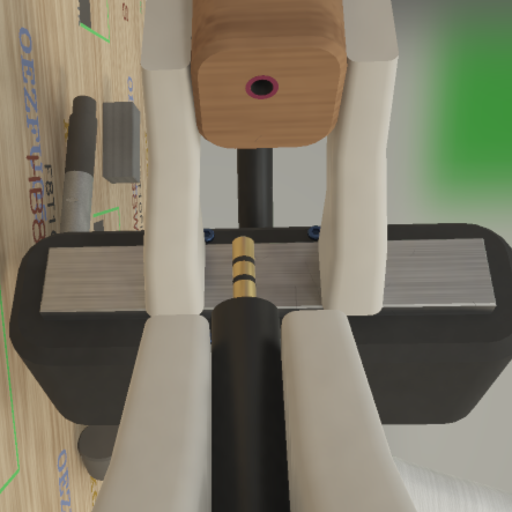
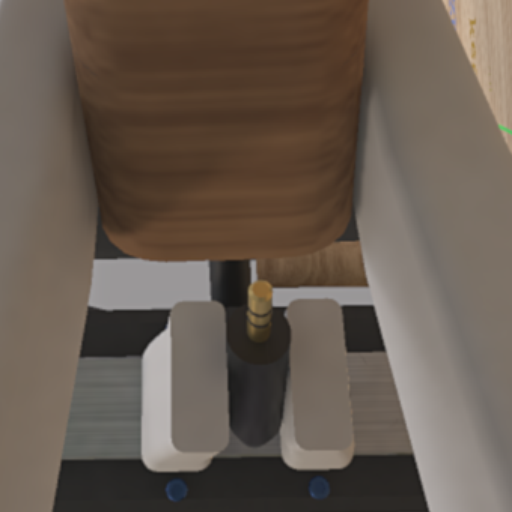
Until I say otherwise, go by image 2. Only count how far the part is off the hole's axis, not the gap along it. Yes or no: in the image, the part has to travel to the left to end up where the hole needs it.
Yes
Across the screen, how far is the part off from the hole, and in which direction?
3.5 mm to the right
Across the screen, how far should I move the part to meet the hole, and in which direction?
3.5 mm to the left
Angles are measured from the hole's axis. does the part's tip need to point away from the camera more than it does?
yes
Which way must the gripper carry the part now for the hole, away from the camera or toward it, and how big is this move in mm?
Toward the camera, 2.6 mm.
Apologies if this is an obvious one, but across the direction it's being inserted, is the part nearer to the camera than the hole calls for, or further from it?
further
